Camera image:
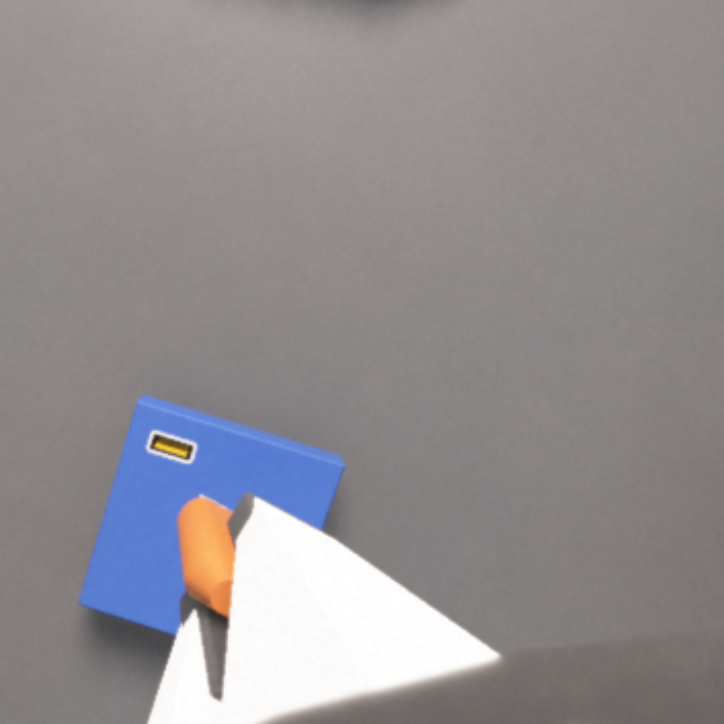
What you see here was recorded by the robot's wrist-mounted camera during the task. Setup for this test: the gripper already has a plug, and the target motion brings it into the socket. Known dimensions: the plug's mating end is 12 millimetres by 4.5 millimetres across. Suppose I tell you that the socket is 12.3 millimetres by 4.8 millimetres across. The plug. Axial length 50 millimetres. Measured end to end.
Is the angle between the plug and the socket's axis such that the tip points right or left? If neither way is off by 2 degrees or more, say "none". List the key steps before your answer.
Tip at (221, 517)
20 mm back along its center line: (230, 546)
If it were straight, that would be at (217, 544)
The difference has a component of 12.6 px right
At about 5.81 px/mm, that's 12.6 / 5.81 = 2.2 mm
Its back end leans asin(2.2 / 20) = 6° that way, so its tip points left
=> Left
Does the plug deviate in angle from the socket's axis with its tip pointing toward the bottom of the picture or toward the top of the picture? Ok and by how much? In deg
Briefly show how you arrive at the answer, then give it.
Tip at (221, 517)
20 mm back along its center line: (230, 546)
If it were straight, that would be at (217, 544)
The difference has a component of 2.4 px toward the bottom of the picture
At about 5.59 px/mm, that's 2.4 / 5.59 = 0.4 mm
Its back end leans asin(0.4 / 20) = 1° that way, so its tip points toward the top of the picture
=> 1 degree up
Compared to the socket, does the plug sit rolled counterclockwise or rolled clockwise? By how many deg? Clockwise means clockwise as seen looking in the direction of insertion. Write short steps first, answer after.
Across its tip, its midline runs from (215, 527) to (227, 507)
Matched to the socket, that would run from (218, 528) to (225, 506)
So it's rolled about 12° clockwise
=> 12 degrees clockwise
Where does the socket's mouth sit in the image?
(171, 447)
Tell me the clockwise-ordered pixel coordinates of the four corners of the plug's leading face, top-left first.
(200, 493), (254, 522), (242, 541), (188, 513)
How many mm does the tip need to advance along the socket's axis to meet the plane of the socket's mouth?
Can't tell exactly when looking along the axis: probably 72 to 99 mm. A side view would help.
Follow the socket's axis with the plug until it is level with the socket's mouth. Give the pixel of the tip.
(231, 448)
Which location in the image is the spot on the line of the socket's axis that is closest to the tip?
(133, 515)
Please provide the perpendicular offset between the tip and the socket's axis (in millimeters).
17.2
